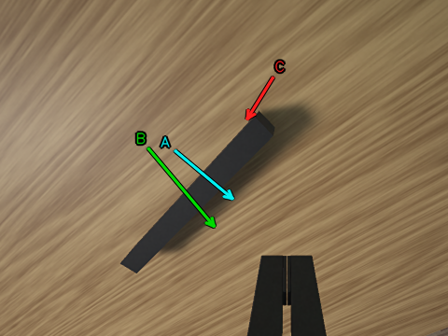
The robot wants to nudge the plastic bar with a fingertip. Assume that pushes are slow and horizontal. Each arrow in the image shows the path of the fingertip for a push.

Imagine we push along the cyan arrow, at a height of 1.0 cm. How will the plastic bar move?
It slides, and turns clockwise by about 25° (seen from above).
